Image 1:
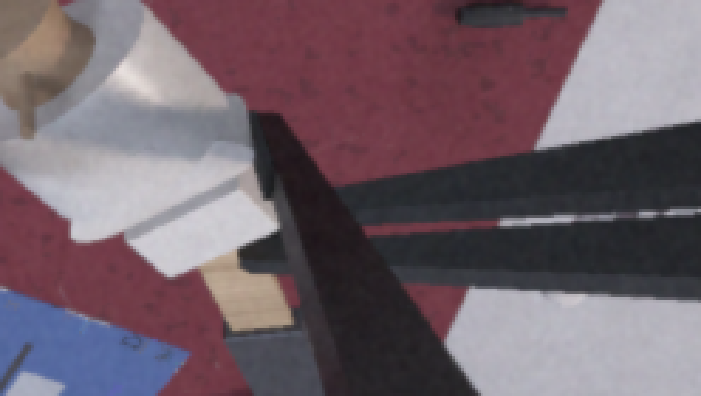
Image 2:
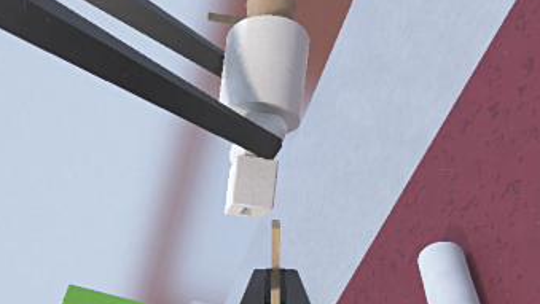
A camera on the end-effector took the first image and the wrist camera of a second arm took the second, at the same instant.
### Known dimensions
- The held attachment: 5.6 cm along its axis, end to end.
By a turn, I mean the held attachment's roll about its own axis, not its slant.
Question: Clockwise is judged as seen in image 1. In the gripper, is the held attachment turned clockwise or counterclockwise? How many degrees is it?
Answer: 4 degrees counterclockwise
